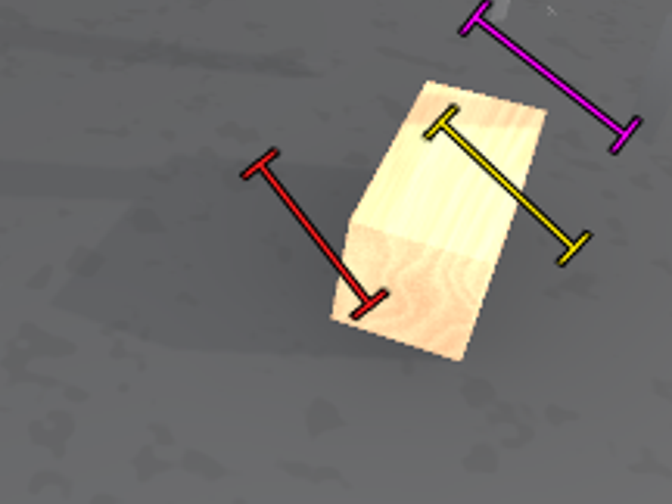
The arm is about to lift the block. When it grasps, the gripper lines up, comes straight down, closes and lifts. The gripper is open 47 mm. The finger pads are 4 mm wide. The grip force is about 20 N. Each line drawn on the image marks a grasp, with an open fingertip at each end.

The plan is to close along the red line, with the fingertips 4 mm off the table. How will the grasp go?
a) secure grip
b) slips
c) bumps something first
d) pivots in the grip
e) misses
c
